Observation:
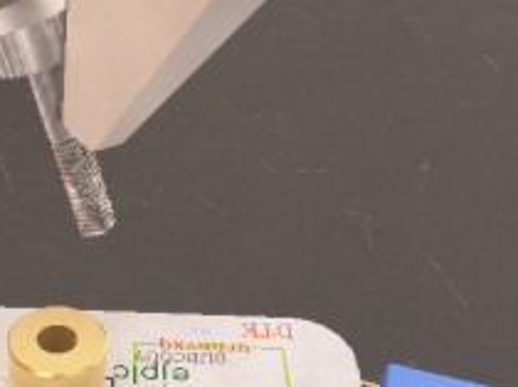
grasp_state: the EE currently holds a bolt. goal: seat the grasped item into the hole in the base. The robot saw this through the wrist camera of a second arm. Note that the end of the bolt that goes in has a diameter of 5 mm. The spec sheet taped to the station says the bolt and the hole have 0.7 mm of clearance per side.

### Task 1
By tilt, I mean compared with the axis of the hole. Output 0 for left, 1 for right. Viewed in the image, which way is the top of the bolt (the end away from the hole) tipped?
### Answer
0
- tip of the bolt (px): (97, 226)
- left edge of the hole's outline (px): (36, 338)
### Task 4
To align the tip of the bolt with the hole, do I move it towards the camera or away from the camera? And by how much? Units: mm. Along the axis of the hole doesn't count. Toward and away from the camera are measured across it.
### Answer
towards, 2.3 mm
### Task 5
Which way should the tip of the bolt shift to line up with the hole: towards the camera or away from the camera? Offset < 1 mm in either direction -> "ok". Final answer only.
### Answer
towards
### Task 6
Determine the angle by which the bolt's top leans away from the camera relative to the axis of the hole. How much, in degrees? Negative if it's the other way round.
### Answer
+7
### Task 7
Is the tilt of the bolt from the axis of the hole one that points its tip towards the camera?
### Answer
yes
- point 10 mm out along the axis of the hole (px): (57, 287)
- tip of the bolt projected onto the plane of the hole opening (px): (92, 329)
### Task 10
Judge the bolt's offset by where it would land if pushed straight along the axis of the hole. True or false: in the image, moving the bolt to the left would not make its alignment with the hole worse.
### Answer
True
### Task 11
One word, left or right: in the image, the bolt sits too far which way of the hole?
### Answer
right
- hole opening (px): (57, 339)
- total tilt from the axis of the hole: 20°
